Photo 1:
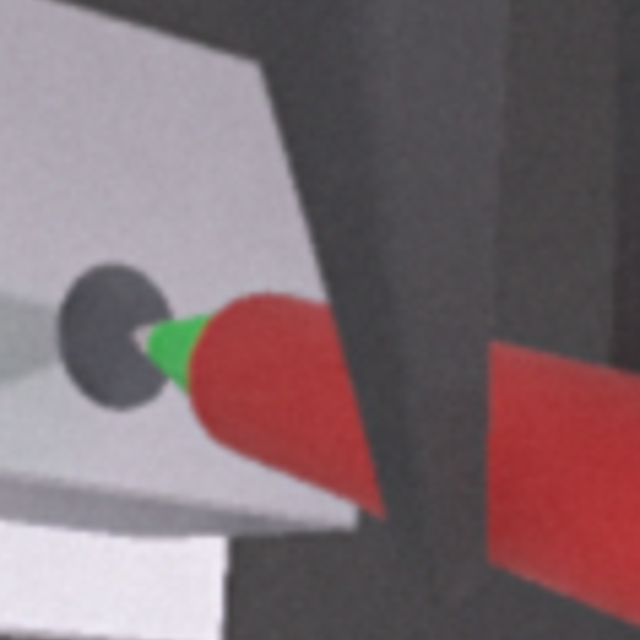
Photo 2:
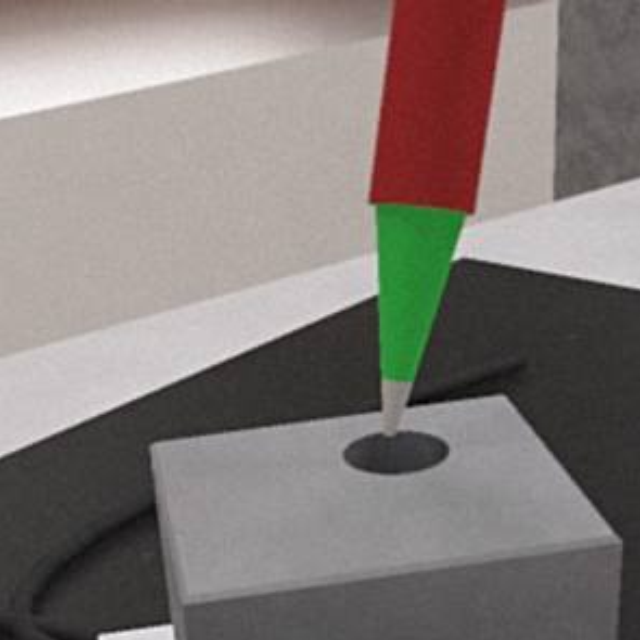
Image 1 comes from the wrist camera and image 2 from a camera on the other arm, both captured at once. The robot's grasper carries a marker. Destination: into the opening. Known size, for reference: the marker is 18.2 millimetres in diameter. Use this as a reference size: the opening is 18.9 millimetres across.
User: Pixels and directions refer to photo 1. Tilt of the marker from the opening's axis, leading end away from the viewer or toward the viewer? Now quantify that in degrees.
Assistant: 18° away
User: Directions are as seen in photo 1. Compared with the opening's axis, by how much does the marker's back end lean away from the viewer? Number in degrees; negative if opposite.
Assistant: -18
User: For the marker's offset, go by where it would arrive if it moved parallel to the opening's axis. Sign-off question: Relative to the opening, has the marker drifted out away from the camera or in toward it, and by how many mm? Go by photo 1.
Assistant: Out away from the camera, 1.0 mm
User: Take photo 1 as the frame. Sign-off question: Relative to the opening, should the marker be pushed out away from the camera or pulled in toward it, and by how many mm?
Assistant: In toward the camera, 1.0 mm
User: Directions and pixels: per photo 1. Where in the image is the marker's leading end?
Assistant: (140, 335)
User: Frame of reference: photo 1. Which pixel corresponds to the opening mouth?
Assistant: (118, 336)
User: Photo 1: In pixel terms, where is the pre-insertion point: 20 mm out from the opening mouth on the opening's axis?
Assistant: (216, 318)
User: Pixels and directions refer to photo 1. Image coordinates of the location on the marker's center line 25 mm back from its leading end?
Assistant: (216, 359)
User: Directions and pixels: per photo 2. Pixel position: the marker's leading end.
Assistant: (389, 435)
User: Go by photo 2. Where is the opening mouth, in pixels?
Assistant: (395, 452)
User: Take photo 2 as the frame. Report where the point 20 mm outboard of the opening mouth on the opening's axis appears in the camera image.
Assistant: (392, 344)
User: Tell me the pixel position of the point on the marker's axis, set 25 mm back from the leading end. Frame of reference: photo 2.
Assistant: (409, 290)
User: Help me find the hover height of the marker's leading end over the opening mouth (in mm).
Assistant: 3.3
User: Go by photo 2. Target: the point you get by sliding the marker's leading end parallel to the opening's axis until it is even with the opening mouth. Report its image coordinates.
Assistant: (390, 452)
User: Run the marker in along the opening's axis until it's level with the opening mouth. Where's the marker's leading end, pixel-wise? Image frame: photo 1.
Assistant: (124, 338)
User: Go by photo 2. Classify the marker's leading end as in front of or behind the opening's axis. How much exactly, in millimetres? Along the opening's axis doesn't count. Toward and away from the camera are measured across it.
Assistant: 0.2 mm in front
